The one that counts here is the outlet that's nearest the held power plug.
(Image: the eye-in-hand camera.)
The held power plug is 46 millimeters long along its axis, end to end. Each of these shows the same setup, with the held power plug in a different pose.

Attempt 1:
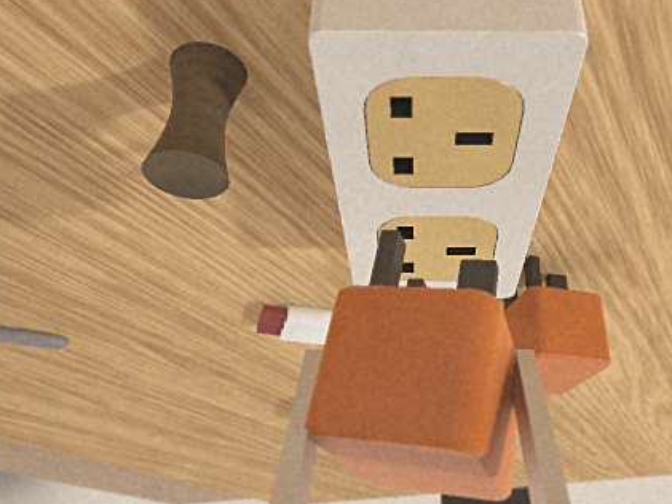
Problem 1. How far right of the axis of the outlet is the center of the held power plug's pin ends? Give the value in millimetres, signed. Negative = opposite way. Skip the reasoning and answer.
0.5
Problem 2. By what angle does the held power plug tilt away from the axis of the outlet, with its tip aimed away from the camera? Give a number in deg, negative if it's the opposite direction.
1
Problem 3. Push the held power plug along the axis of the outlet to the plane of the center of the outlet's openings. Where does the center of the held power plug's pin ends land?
(445, 160)

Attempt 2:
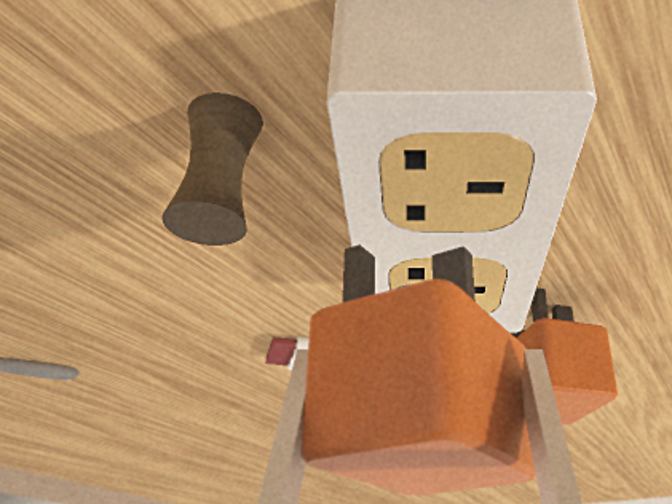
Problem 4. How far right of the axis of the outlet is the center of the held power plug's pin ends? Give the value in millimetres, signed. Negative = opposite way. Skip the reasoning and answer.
-8.1
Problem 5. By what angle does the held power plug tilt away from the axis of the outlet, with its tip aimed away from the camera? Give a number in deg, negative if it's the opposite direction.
0
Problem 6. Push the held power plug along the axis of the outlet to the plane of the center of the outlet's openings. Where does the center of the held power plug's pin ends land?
(421, 186)

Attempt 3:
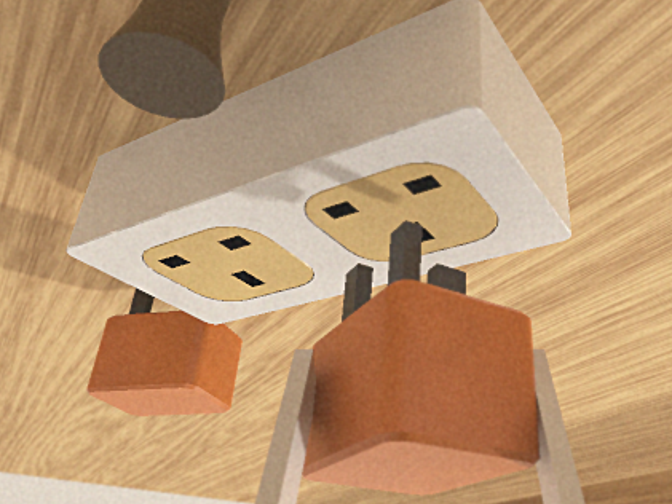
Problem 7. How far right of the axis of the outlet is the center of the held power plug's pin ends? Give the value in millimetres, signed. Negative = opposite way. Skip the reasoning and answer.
4.3
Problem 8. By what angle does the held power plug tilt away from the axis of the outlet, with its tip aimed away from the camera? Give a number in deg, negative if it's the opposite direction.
0
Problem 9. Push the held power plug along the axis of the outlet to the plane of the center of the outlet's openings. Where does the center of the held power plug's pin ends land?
(420, 217)

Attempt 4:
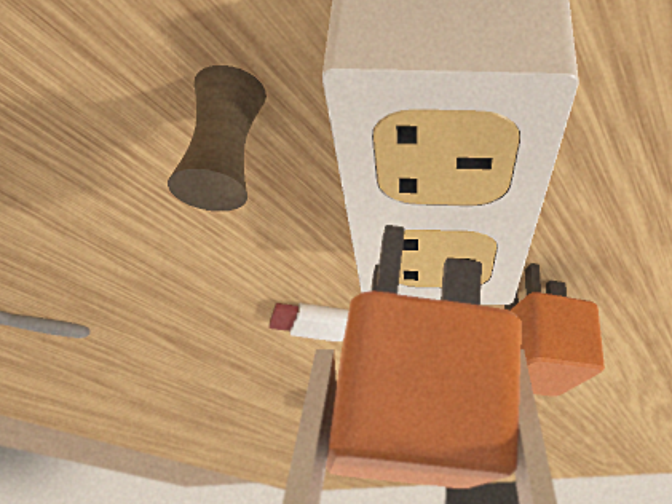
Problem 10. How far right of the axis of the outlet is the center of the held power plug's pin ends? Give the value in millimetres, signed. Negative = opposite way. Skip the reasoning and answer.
-3.1
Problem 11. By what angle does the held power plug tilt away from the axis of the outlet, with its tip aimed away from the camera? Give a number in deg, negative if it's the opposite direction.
-5
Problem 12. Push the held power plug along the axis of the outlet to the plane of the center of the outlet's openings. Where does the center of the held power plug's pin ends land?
(432, 144)

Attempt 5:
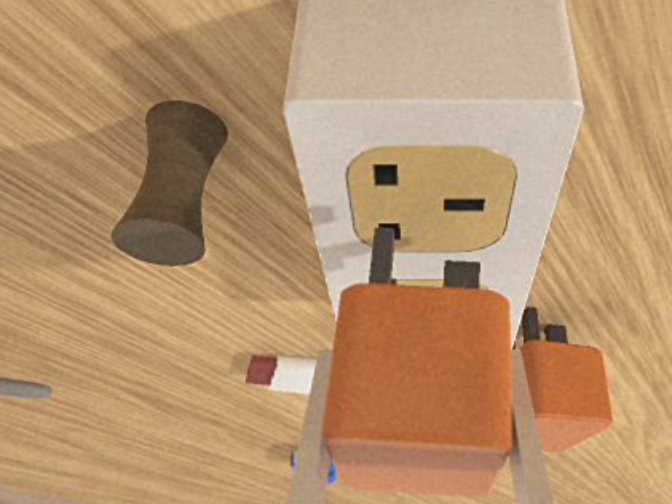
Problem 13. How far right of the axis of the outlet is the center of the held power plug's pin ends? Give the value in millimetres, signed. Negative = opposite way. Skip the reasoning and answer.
-0.5
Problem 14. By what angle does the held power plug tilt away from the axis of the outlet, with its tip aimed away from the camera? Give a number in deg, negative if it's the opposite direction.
0
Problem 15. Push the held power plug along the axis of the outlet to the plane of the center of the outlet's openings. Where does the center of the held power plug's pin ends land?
(428, 228)

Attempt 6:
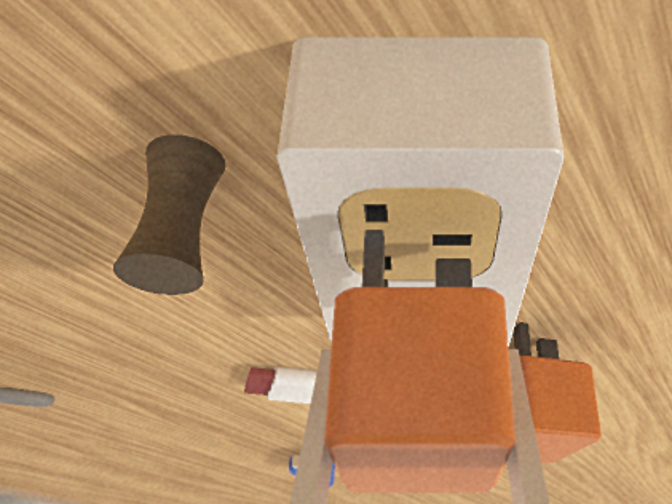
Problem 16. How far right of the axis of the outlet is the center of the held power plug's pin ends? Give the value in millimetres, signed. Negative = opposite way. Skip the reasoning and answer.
0.0
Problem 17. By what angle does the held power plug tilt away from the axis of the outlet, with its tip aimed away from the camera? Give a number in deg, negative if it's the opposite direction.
0
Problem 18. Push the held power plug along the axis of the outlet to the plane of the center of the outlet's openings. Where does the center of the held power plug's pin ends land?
(419, 239)

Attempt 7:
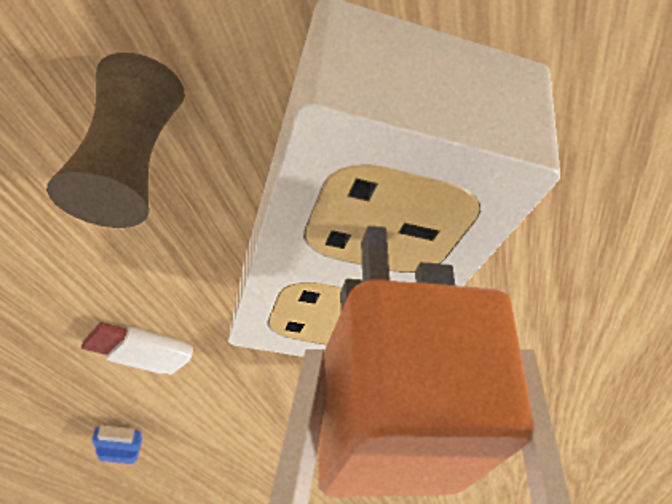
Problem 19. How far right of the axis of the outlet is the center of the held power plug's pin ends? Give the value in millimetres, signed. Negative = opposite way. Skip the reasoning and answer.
3.7
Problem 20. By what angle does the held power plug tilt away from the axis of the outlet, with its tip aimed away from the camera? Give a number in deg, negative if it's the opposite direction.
1
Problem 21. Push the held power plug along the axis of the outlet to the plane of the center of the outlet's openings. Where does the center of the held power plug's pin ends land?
(404, 229)

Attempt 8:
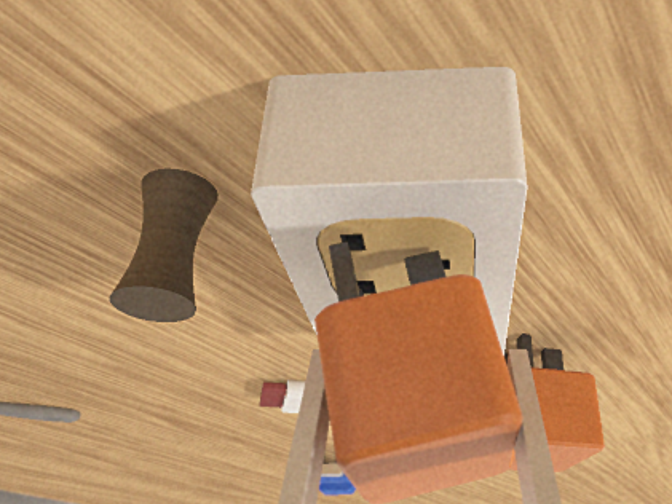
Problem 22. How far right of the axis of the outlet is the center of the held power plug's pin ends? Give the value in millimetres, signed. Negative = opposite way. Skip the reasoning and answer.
-2.3
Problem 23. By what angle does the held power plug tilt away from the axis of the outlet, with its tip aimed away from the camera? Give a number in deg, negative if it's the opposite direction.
1
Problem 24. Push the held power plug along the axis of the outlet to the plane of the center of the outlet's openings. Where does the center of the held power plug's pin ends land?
(389, 250)
